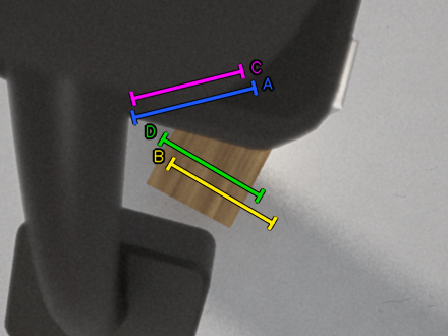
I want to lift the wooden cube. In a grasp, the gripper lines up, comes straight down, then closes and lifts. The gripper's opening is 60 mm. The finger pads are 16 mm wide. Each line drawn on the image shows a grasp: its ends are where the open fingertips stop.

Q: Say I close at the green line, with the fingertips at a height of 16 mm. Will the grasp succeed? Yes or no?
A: Yes
